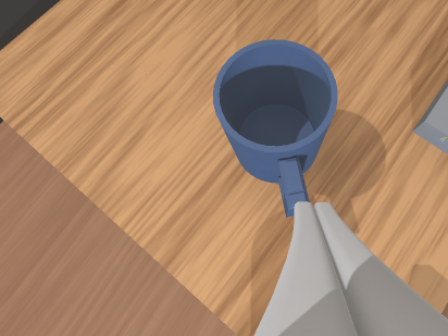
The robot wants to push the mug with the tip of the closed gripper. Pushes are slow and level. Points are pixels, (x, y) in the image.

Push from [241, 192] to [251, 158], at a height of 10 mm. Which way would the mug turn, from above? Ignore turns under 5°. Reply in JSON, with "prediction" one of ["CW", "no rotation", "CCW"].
{"prediction": "CW"}
